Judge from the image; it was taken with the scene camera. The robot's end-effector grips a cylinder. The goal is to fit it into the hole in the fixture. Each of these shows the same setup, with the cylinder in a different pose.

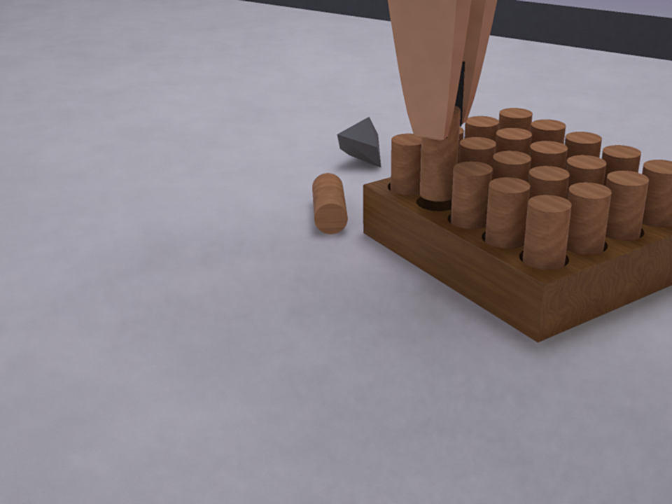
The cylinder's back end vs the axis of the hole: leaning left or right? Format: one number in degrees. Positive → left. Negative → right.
0
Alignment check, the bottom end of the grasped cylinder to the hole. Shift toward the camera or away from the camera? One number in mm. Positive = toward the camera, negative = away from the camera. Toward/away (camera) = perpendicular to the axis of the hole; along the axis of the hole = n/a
0.0
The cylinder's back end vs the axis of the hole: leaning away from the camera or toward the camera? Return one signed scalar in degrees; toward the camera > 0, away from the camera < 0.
0

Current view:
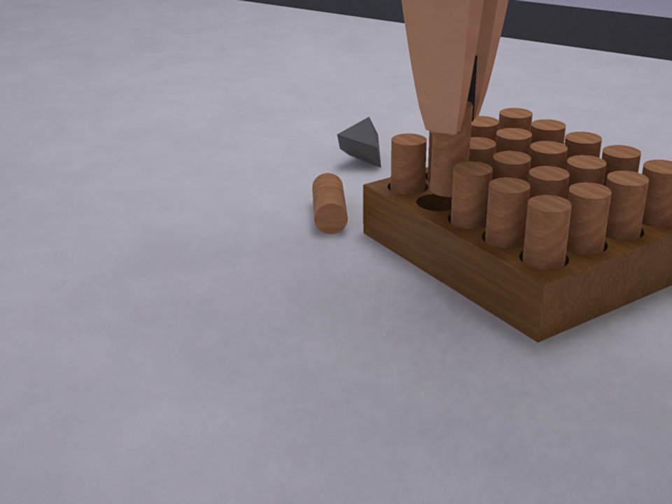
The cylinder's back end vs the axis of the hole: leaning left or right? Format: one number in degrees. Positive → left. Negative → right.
-1
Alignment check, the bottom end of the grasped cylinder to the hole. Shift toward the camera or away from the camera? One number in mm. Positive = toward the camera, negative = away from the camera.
-2.3
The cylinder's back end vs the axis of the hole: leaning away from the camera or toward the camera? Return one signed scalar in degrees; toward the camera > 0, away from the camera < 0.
-1

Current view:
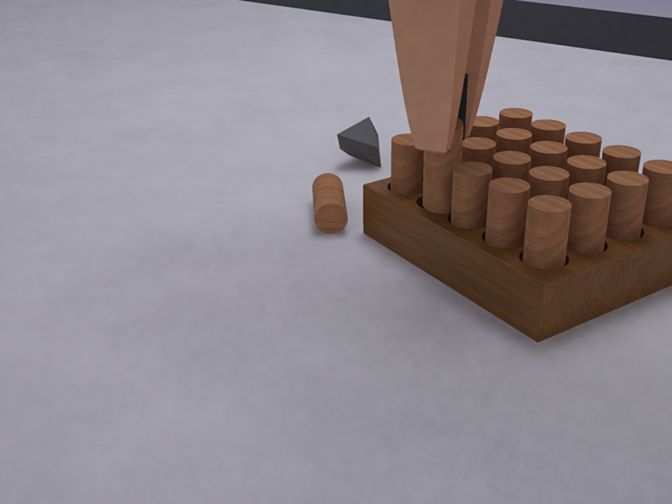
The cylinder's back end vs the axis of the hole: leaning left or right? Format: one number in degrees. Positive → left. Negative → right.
0
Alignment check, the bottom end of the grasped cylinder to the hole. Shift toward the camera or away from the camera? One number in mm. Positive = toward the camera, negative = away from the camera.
-5.9
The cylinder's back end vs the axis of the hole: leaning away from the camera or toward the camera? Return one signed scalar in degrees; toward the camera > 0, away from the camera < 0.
7

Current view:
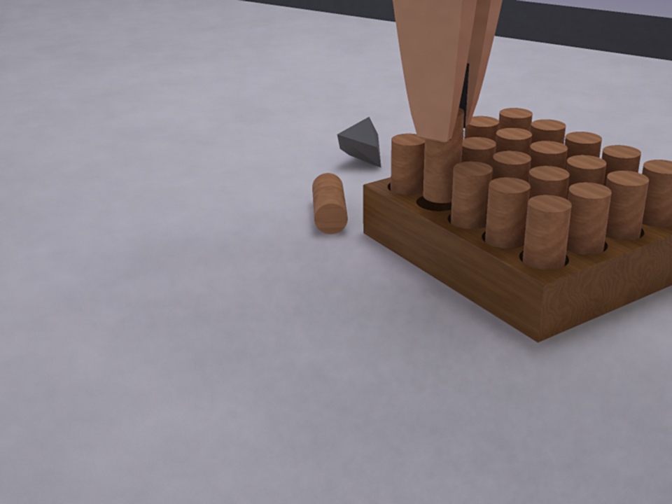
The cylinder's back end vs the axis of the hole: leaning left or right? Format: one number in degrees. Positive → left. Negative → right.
0
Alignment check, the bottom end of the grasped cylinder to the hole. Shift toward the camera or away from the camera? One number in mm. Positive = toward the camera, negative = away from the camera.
-0.3
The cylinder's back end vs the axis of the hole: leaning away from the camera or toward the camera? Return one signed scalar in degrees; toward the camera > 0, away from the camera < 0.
0

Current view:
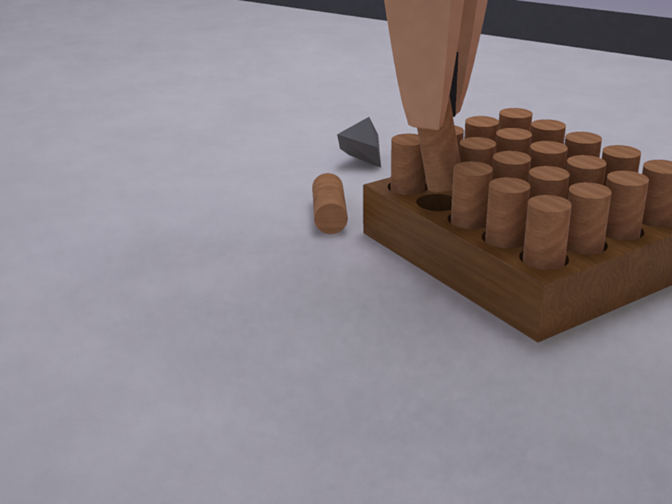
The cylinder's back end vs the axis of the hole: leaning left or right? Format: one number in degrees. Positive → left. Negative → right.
12
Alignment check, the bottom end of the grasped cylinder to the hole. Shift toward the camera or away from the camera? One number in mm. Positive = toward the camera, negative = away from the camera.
1.4
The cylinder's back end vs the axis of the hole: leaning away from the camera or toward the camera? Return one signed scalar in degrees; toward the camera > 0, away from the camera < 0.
-6

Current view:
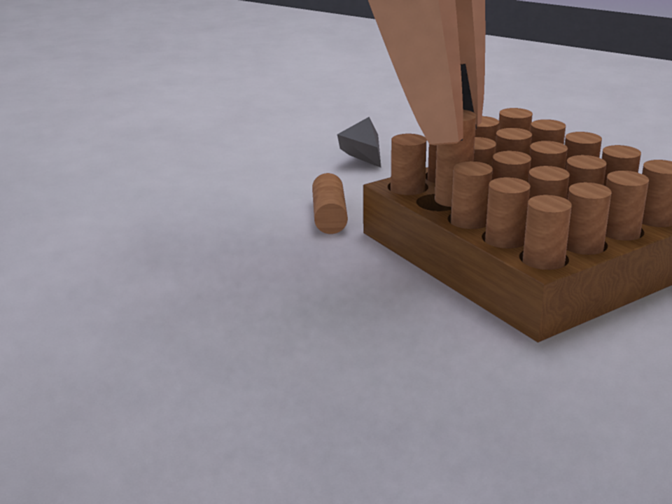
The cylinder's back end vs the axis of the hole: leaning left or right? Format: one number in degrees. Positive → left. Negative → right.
0
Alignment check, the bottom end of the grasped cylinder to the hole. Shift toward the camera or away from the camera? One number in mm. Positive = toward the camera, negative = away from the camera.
-1.2
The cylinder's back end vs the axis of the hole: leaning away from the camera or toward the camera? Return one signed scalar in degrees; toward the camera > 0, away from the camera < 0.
0

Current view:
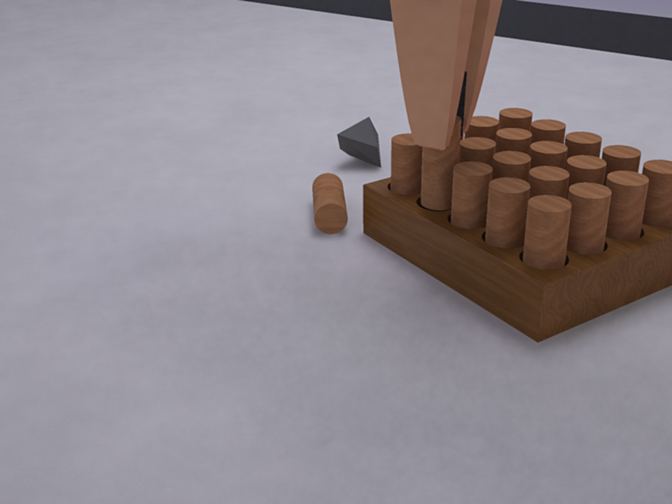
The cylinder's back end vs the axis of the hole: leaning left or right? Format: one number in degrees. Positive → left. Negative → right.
0
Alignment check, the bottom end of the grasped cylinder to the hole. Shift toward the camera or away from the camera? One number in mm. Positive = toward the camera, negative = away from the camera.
-1.1
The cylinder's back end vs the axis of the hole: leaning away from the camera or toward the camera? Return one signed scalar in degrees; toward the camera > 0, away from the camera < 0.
0
